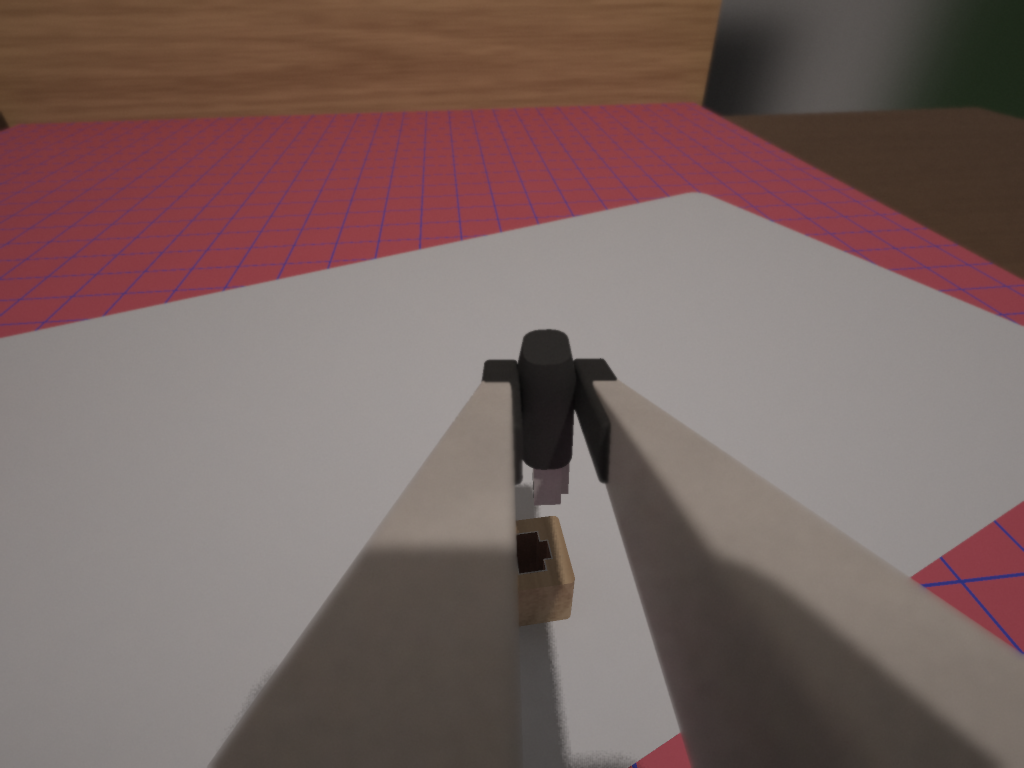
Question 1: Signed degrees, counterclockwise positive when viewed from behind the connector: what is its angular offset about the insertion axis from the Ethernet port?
-8

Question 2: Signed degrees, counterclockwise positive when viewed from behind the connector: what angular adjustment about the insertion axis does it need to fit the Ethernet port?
+8

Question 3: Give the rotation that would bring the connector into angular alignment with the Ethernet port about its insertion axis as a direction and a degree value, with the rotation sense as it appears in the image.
anticlockwise 8 deg

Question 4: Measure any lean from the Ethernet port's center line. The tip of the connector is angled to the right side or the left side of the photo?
It is angled to the right side.

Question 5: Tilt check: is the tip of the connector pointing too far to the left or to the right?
right

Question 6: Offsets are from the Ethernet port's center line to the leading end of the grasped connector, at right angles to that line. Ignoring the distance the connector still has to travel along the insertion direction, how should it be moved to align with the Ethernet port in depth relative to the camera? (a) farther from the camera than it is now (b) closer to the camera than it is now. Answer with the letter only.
b

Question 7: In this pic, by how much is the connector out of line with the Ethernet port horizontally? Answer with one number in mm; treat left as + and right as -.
-4 mm
